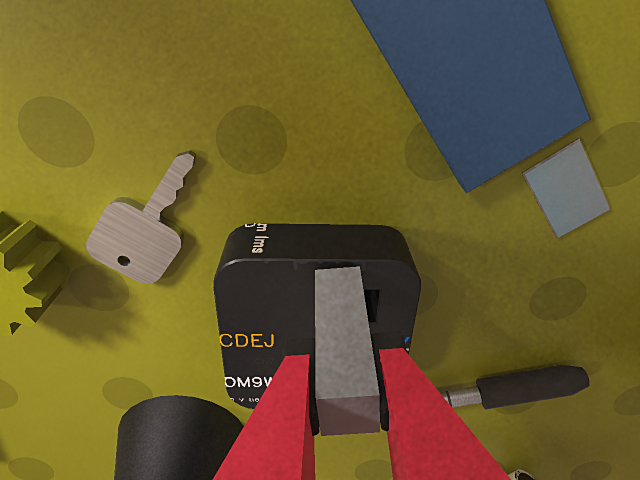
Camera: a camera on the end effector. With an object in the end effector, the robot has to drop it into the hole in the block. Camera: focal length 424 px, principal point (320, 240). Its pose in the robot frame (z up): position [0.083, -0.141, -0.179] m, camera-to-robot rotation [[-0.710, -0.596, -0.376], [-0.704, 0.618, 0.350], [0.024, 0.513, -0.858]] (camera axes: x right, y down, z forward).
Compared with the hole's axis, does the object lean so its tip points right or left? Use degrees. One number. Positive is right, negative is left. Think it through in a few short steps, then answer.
Tip at (338, 285)
30 mm back along its center line: (345, 374)
If it were straight, that would be at (347, 369)
The difference has a component of 2.1 px left
At about 4.61 px/mm, that's 2.1 / 4.61 = 0.5 mm
Its back end leans asin(0.5 / 30) = 1° that way, so its tip points right
=> 1

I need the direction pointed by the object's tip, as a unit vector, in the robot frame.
[0.03, -0.04, -1.00]

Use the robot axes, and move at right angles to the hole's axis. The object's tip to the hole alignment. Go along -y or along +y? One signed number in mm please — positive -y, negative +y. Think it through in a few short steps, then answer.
Move right ≈ 4.4 mm, along [-0.61, -0.79, 0.00]
Move to the far side ≈ 11.3 mm, along [-0.79, 0.61, 0.00]
y: 4.4 × -0.79 + 11.3 × 0.61 = 3.4 mm
=> -3.4

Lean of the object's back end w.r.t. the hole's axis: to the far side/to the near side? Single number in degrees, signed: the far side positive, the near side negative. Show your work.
If it were straight, the object would be seen about 37° from end-on
It's seen about 40° from end-on
Its back end leans 40 - 37 = 3° to the far side, so its tip points to the near side
=> 3

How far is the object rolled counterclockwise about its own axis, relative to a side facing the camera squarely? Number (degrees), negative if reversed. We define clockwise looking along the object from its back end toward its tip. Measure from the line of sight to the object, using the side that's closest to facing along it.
0

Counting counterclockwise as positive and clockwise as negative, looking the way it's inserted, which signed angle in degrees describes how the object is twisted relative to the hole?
6°

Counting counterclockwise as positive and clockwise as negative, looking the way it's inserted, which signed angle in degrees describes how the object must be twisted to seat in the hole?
-6°

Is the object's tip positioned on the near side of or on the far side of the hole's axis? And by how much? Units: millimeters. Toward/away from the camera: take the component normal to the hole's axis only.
11.3 mm to the near side
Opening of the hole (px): (356, 307)
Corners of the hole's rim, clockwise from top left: (336, 290), (379, 290), (375, 323), (334, 323)
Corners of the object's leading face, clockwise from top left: (314, 269), (359, 266), (361, 300), (318, 303)
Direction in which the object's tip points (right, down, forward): [-0.01, -0.55, 0.83]
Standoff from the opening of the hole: 3.2 mm
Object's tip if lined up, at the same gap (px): (357, 314)
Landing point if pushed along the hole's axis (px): (337, 278)
